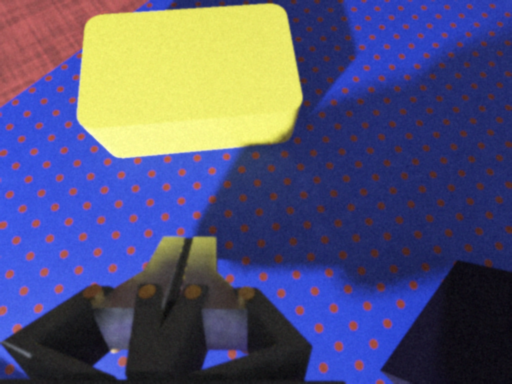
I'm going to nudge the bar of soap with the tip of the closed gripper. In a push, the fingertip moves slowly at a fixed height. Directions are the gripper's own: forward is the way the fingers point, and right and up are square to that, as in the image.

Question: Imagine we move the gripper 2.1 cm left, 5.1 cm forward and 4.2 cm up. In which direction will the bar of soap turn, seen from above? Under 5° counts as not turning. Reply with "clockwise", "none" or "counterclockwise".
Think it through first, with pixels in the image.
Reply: The push goes from (192, 257) to (156, 108).
In the image, it goes mostly up.
The center of mass is at (195, 81).
The push's line passes left of the center of mass.
Pushing up, left of the center of mass, turns it clockwise.
Answer: clockwise

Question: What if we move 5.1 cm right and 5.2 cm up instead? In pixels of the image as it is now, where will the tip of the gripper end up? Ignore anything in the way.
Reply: (354, 132)

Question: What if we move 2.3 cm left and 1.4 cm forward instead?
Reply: (144, 232)
